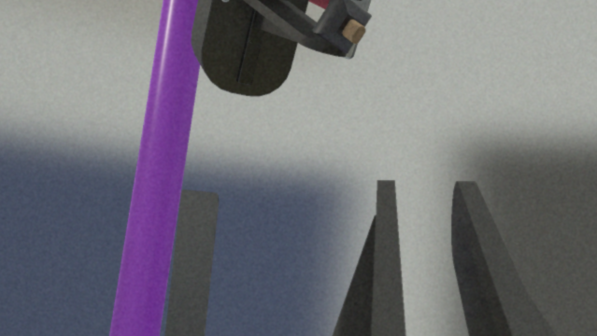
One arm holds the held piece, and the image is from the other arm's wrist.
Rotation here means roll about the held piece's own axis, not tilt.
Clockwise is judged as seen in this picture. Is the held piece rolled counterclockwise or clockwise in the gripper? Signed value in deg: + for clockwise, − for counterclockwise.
18

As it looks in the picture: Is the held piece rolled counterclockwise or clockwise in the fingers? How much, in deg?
18° clockwise

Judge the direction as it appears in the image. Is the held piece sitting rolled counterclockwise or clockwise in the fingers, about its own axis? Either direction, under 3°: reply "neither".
Clockwise
